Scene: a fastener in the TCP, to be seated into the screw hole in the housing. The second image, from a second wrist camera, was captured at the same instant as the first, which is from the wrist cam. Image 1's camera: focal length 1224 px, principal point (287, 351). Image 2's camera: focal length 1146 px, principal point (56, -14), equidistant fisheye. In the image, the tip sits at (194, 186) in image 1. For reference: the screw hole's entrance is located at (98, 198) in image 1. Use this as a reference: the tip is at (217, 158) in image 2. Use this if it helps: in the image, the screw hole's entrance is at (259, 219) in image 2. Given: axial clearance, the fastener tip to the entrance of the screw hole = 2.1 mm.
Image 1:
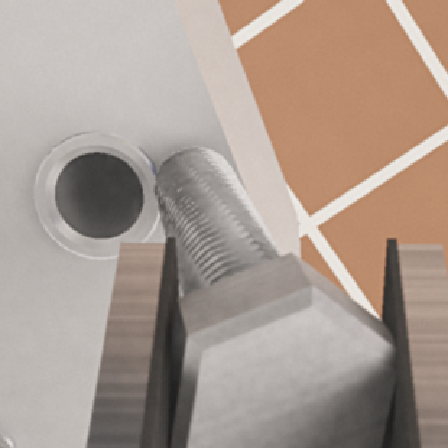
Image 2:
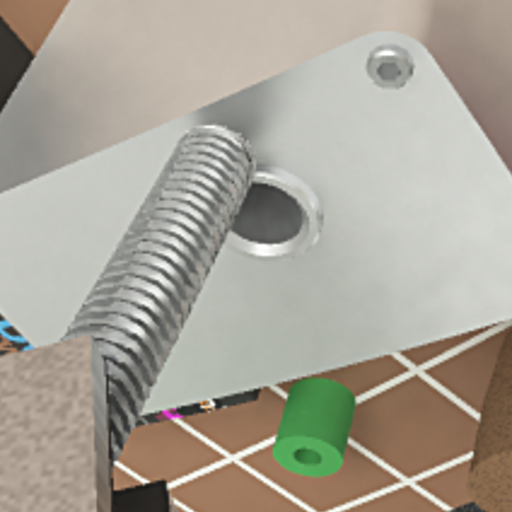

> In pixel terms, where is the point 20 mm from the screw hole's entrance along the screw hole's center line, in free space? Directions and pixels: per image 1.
(76, 232)

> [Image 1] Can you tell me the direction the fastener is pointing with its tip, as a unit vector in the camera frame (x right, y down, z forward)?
[-0.17, -0.36, 0.92]

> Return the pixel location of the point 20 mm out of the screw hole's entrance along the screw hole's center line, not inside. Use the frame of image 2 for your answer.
(227, 318)

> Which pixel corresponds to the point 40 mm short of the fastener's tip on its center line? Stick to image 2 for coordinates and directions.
(122, 335)

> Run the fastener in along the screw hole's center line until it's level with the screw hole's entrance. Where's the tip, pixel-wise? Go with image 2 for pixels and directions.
(220, 148)

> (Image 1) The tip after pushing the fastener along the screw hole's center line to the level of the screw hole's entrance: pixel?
(195, 183)

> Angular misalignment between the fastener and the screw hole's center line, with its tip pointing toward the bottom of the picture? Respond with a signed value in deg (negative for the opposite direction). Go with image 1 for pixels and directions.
-1

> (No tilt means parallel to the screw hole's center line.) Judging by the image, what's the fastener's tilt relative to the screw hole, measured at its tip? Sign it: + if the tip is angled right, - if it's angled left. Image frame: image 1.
-10°

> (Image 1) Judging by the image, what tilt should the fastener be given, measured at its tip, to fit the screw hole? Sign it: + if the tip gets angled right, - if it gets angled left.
10°

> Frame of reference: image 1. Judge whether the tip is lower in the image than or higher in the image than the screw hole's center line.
Higher

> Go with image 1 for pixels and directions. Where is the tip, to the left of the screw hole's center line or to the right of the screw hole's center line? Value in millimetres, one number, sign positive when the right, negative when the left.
14.2

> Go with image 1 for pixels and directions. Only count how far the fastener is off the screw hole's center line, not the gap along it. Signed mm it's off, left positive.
-14.2 mm

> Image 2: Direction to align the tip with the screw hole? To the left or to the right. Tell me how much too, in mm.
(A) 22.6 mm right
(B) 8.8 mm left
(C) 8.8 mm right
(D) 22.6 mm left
C

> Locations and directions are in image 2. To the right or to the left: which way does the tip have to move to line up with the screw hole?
Right

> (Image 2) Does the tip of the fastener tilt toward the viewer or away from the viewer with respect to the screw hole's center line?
Away

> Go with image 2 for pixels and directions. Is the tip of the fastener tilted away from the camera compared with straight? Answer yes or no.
yes

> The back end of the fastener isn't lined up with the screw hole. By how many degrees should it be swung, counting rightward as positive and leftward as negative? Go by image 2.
+4°

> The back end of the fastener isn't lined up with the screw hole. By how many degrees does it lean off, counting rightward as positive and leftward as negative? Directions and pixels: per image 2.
-4°
